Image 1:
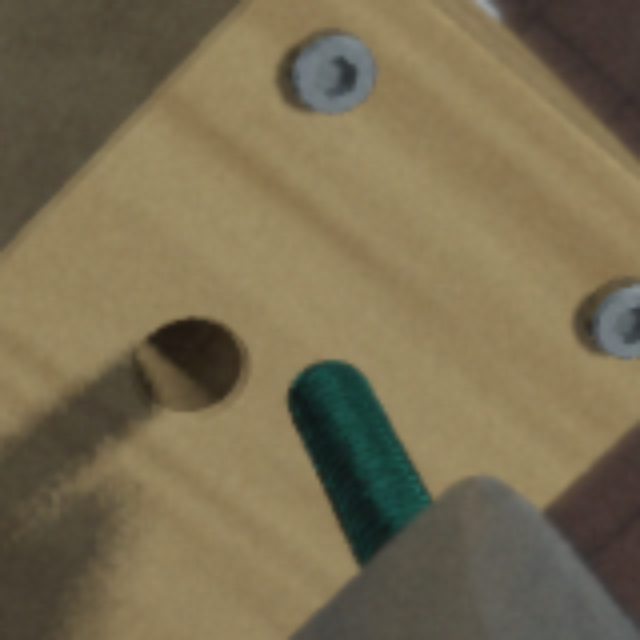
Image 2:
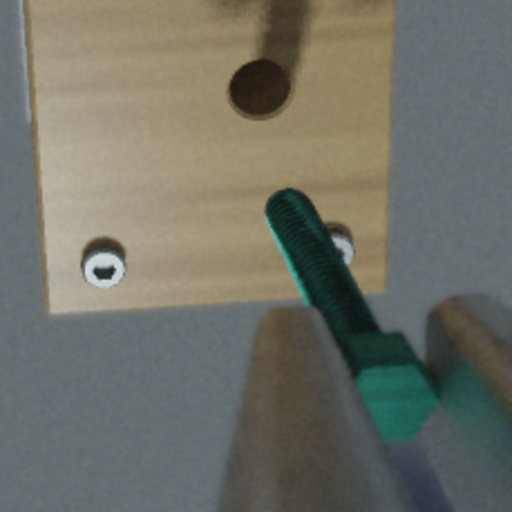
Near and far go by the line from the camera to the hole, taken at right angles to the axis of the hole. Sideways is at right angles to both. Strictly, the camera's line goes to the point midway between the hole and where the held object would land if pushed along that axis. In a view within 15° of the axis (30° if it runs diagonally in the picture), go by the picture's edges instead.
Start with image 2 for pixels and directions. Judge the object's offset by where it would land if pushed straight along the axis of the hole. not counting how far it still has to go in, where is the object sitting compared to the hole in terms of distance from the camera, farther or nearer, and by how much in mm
farther, 5.4 mm
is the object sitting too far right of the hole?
no
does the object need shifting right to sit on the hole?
yes
